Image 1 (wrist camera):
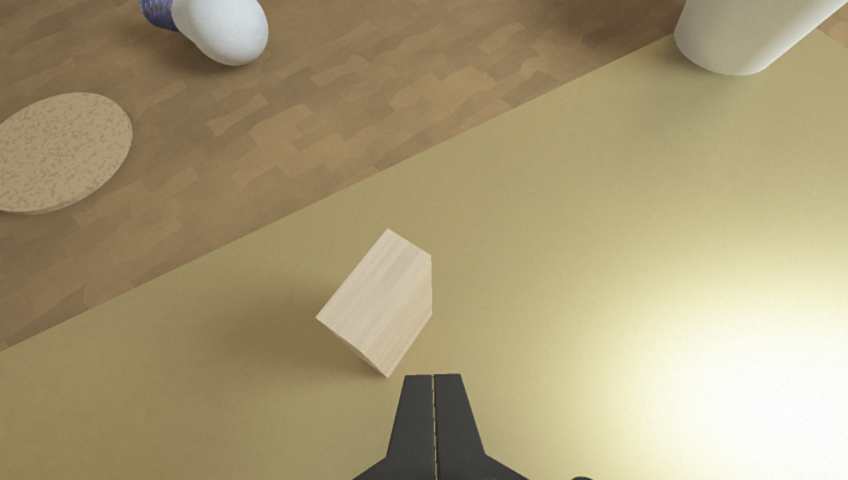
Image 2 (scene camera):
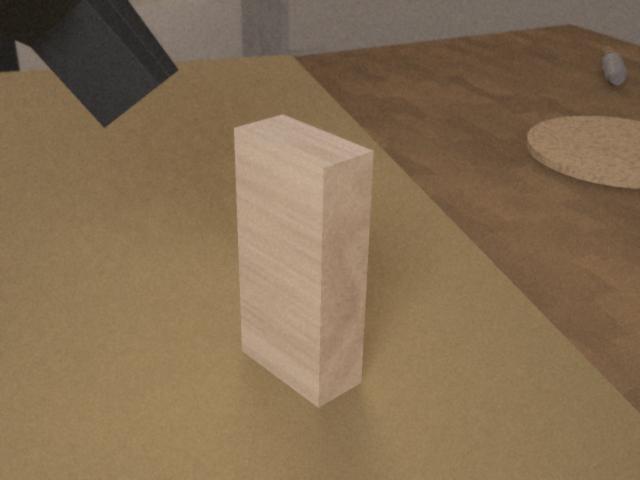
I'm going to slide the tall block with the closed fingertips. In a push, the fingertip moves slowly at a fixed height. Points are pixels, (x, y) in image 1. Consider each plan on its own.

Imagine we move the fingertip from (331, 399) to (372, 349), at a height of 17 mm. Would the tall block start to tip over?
No.

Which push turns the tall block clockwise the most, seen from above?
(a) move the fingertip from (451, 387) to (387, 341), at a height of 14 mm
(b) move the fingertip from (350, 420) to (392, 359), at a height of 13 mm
(a)
